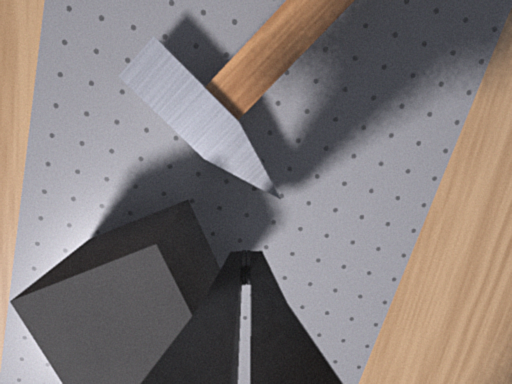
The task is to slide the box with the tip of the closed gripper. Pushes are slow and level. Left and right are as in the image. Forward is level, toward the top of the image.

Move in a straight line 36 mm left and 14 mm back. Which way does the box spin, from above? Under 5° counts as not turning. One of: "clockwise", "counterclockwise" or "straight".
straight
